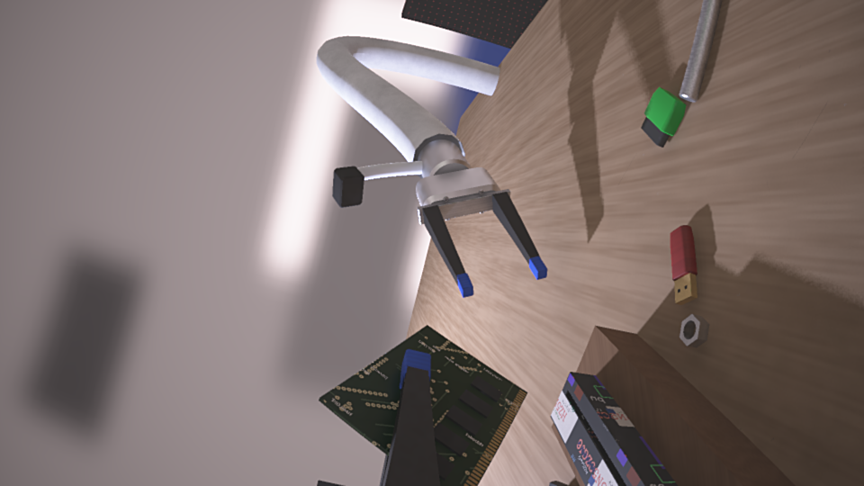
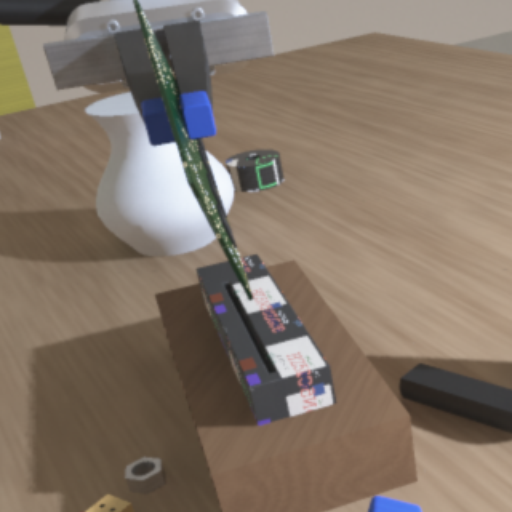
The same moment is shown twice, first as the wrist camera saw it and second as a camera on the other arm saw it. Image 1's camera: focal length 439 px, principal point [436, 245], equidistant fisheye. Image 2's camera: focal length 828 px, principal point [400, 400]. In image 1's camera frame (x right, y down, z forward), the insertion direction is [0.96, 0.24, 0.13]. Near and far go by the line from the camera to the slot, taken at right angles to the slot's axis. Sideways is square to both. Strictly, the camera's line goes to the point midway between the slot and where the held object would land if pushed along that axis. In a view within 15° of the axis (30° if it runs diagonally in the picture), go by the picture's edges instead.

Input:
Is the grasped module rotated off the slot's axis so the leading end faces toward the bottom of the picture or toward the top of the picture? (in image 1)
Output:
down

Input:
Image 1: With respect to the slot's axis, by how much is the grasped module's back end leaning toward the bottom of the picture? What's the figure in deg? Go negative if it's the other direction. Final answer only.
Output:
-26.3

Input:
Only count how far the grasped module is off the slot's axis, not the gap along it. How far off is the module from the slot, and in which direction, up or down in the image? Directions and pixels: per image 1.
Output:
1.8 mm down

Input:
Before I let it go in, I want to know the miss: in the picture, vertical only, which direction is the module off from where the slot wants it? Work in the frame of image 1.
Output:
Down

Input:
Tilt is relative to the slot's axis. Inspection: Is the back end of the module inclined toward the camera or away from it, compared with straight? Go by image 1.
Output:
The back end is inclined 15.4° away from the camera.

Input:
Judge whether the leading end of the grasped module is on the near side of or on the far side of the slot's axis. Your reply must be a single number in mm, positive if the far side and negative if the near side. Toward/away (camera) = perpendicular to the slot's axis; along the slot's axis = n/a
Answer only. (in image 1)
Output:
-1.1
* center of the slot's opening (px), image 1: [598, 444]
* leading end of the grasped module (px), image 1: [502, 440]
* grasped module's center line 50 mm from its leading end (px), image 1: [397, 366]
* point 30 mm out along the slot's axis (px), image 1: [534, 439]
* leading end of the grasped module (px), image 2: [222, 210]
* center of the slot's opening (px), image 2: [246, 322]
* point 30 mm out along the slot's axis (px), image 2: [229, 248]
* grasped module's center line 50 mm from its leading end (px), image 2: [169, 102]
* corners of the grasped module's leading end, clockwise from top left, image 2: [196, 135], [200, 134], [252, 295], [248, 296]
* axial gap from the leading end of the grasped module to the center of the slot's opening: 43.4 mm
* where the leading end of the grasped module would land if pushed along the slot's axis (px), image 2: [247, 319]
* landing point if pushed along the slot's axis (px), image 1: [598, 449]

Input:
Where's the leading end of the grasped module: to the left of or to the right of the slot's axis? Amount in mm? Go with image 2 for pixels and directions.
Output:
right, 0.6 mm

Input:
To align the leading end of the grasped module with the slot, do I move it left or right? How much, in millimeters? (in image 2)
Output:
left, 0.6 mm
